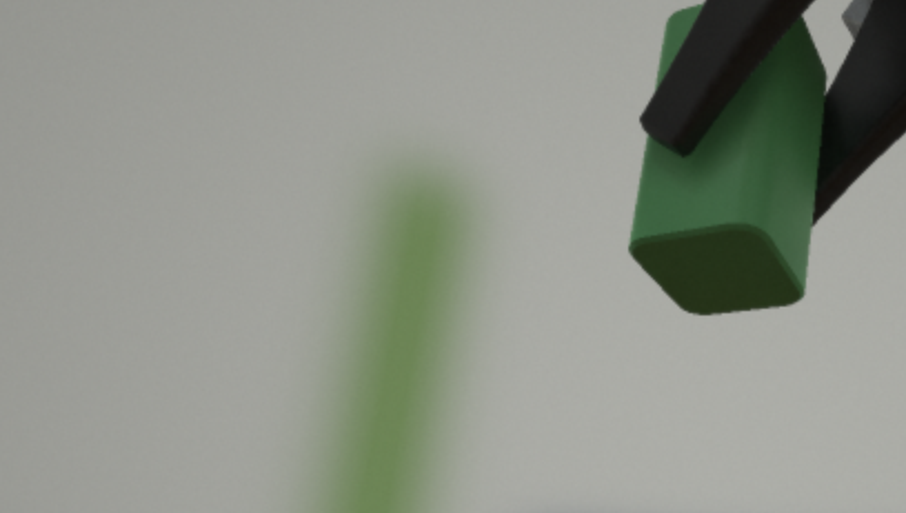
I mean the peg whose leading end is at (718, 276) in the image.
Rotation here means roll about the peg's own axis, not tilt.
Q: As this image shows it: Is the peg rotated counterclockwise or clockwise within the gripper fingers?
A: Clockwise

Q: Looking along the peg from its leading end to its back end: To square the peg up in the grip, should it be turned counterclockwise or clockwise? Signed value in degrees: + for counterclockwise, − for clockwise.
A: 9

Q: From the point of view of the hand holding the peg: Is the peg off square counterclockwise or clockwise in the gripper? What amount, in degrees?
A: 9° counterclockwise

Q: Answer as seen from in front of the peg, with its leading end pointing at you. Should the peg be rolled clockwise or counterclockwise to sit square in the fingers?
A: Counterclockwise
